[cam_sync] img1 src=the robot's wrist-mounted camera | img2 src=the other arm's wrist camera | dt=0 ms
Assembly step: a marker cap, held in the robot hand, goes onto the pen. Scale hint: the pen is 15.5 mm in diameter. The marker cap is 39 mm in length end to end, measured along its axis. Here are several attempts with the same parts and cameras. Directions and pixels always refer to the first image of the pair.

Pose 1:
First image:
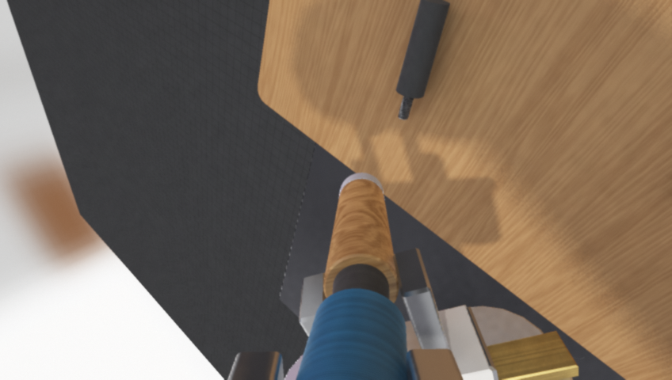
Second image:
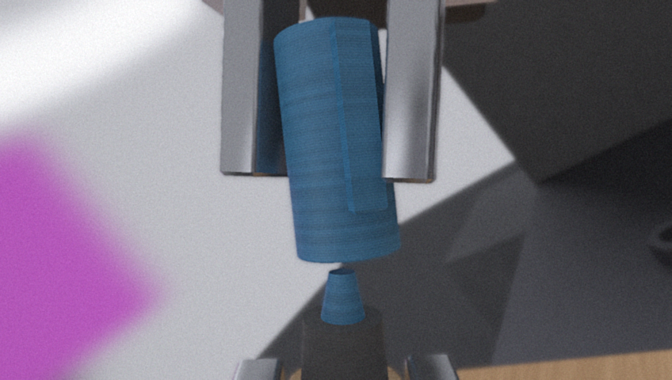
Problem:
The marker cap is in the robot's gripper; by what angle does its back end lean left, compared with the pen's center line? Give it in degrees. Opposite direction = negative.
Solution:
4.3

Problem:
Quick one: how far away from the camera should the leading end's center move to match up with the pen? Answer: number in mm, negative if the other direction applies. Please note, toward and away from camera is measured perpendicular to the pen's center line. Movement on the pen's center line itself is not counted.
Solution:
5.2

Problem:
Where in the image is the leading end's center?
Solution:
(359, 326)

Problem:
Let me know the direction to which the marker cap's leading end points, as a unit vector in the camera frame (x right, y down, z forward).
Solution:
[0.14, -0.33, 0.93]

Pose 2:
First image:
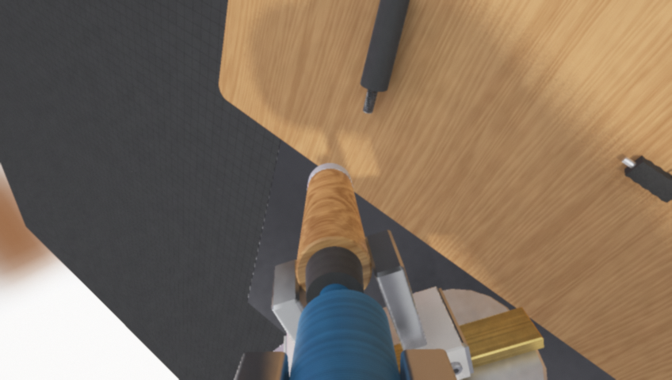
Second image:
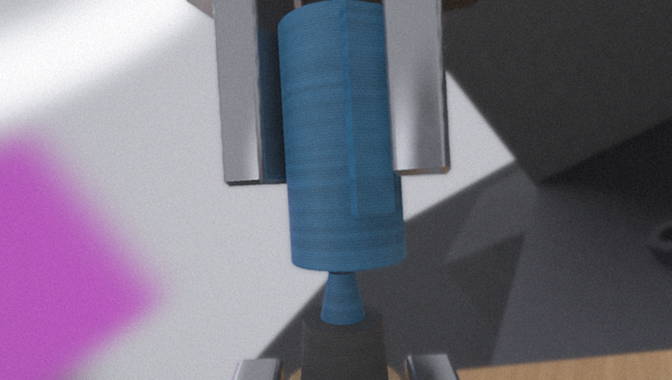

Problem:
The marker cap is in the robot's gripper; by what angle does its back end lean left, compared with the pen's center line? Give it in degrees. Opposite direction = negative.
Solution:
2.0

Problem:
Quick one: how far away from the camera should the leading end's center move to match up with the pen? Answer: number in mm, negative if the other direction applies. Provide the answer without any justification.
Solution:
-0.7

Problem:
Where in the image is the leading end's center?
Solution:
(343, 328)

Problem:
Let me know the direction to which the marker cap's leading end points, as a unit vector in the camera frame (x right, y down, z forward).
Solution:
[0.01, -0.29, 0.96]

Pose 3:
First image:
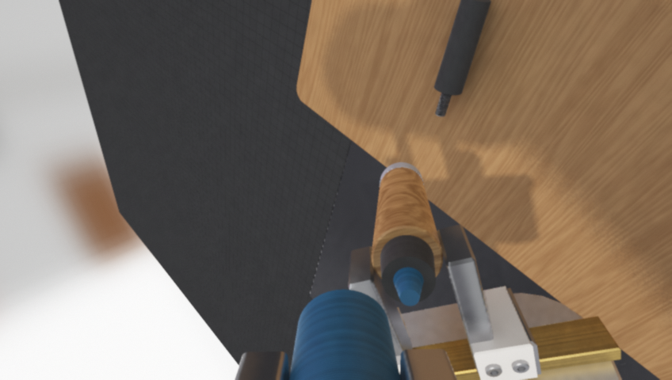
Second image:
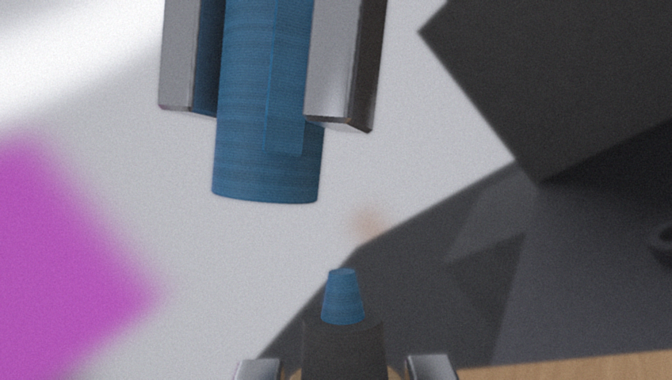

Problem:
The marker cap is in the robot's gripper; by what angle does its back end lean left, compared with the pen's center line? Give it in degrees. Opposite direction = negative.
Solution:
-8.2

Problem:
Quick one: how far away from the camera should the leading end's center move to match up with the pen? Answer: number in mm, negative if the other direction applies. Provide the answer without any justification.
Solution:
-0.5

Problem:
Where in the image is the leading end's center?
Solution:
(343, 328)

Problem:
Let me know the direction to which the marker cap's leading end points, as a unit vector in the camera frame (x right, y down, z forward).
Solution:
[0.01, -0.29, 0.96]

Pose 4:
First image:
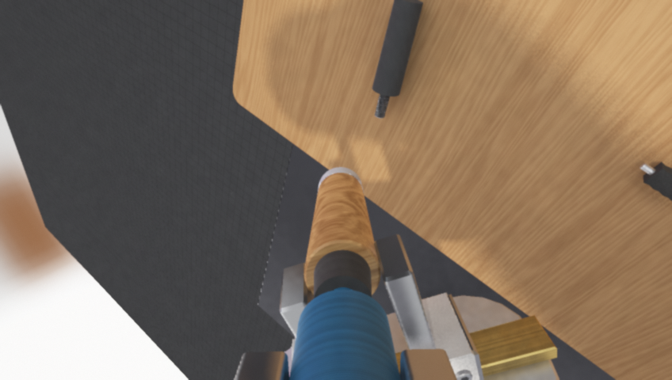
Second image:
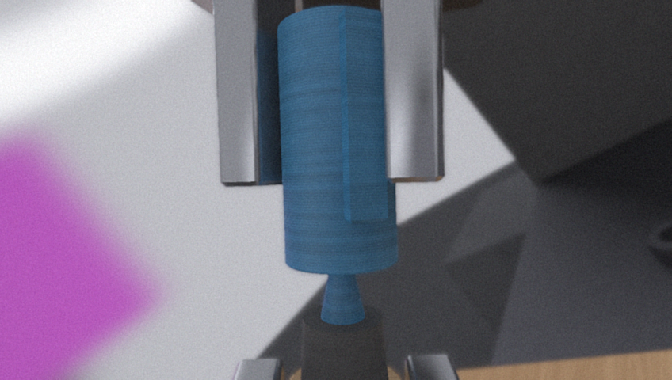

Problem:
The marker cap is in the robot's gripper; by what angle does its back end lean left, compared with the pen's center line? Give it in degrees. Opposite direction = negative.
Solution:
0.0

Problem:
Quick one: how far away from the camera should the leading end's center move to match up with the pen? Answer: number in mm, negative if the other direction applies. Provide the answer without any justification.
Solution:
0.0

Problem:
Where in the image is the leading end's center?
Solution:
(343, 328)

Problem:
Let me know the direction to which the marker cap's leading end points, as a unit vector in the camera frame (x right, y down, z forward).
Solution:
[0.01, -0.29, 0.96]
